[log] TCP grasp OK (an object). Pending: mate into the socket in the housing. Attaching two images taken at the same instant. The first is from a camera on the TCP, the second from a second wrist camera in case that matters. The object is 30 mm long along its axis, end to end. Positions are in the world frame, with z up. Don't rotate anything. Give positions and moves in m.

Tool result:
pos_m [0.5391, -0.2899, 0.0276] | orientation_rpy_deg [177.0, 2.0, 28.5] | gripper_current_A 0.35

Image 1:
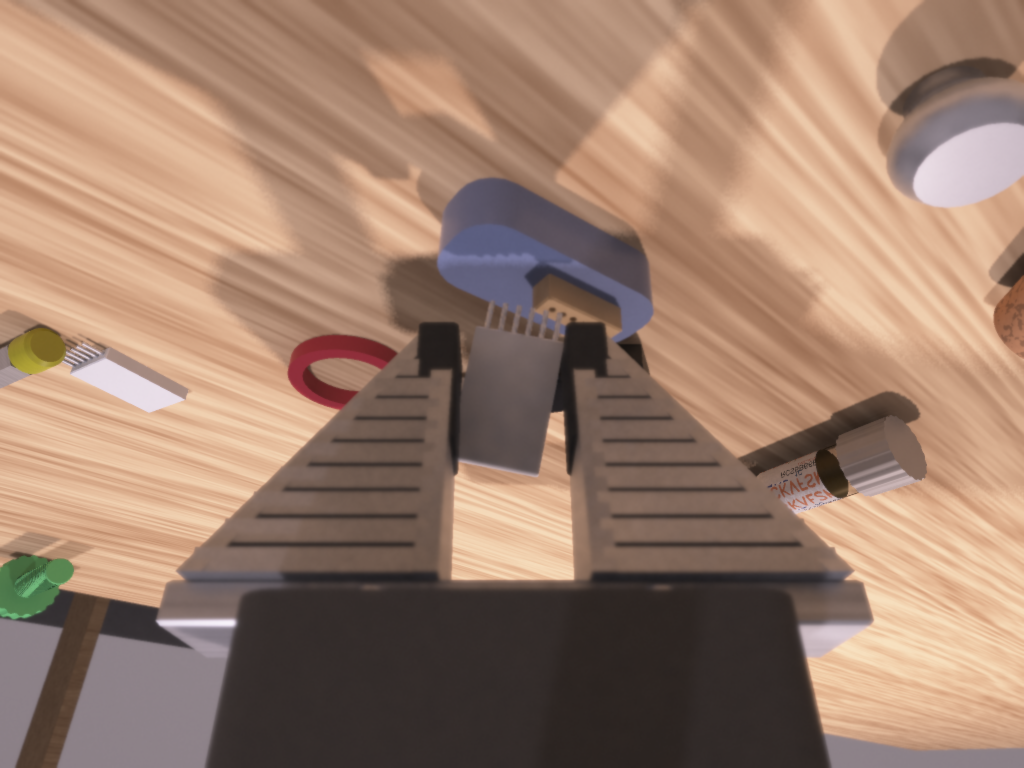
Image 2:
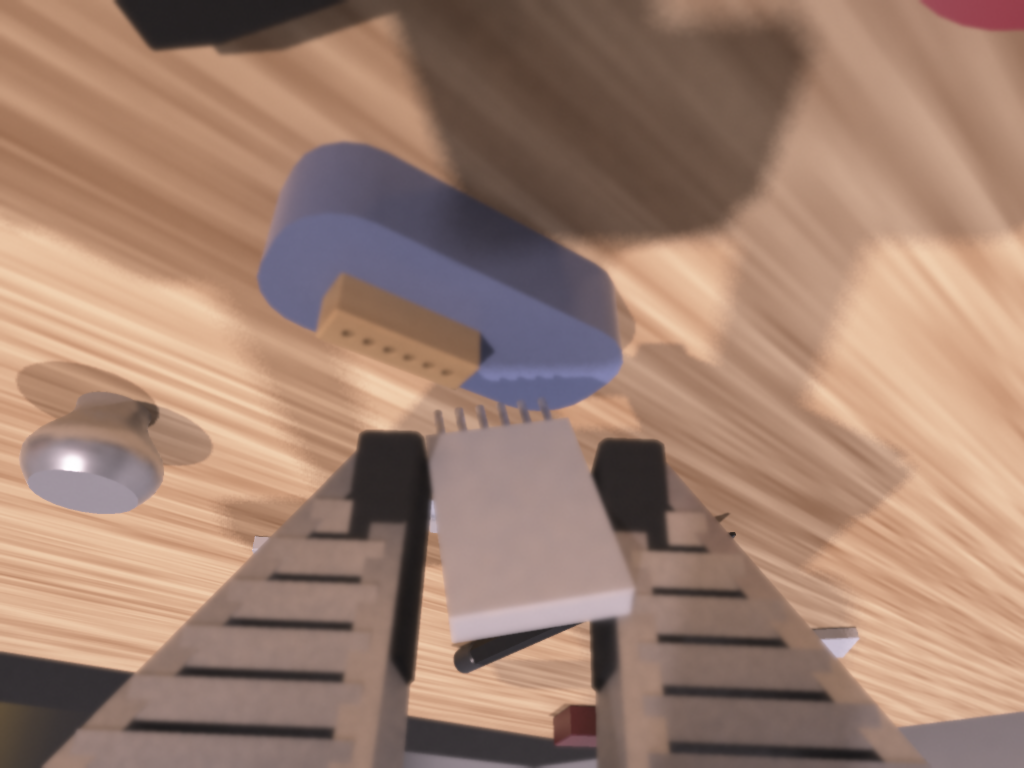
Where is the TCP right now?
[0.5391, -0.2899, 0.0276]

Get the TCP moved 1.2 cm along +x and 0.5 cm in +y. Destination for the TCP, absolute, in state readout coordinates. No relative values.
[0.5511, -0.2849, 0.0276]

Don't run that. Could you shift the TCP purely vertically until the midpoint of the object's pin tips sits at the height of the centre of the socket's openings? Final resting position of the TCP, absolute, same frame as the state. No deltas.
[0.5391, -0.2899, 0.0253]
